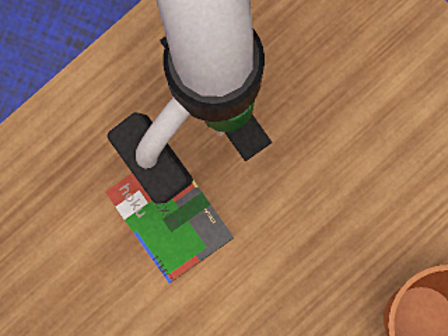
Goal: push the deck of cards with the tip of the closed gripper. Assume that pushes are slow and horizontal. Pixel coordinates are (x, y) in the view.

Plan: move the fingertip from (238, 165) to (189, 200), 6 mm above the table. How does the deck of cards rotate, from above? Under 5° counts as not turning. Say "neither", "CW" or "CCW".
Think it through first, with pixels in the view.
In the view, it goes mostly left.
The center of mass is at (170, 215).
The push's line passes through the center of mass.
Pushing left, through the center of mass, slides it with almost no turn.
Answer: neither
